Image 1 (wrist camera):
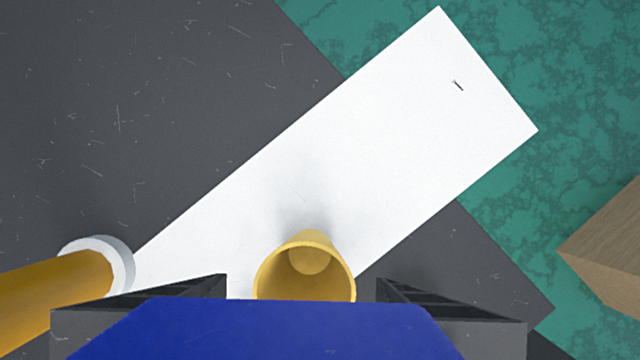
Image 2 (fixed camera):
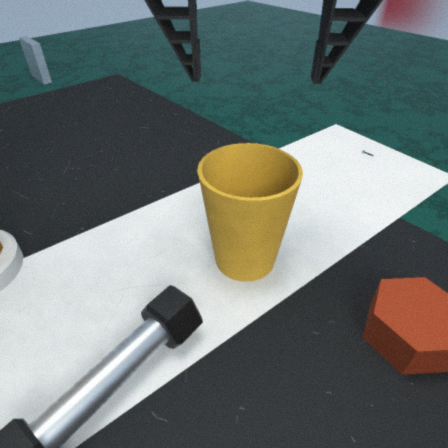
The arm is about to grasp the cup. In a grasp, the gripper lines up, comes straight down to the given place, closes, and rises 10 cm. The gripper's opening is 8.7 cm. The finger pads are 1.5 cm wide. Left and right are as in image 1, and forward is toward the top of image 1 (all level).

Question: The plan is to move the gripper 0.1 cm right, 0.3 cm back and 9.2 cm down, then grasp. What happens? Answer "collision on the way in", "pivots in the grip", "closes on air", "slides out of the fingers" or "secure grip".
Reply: secure grip

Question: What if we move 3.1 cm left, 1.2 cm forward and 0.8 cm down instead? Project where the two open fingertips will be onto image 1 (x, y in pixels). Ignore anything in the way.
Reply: (182, 260) and (322, 264)

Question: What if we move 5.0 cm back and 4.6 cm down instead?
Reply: (250, 322) and (362, 325)
